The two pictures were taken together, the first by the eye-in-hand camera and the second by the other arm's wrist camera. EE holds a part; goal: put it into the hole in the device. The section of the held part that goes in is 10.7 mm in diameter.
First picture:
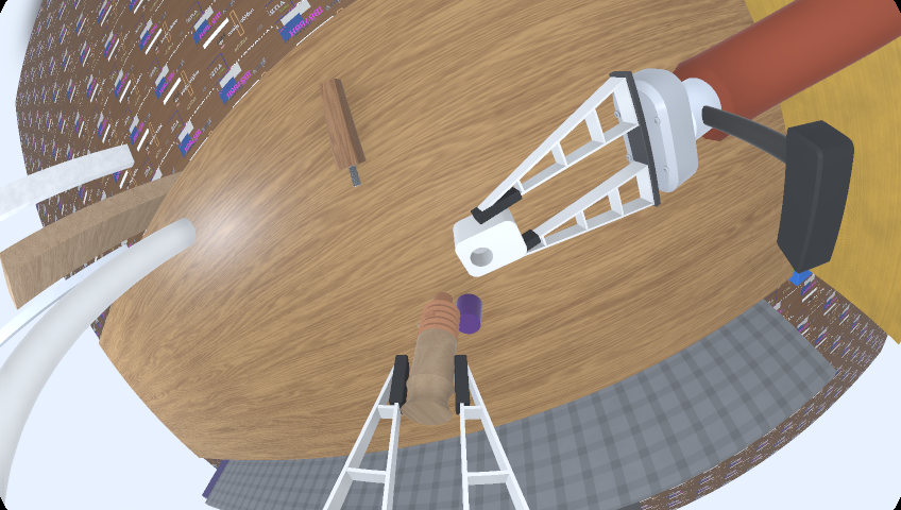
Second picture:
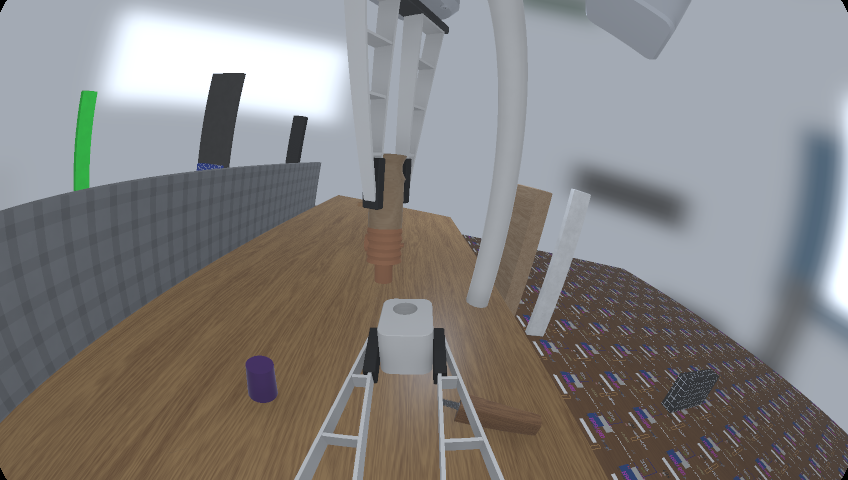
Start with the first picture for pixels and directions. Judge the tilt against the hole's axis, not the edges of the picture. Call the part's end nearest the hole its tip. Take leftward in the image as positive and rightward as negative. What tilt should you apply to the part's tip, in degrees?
7°
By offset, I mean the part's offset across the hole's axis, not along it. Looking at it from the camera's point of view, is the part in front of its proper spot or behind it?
behind
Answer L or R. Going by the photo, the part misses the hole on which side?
L
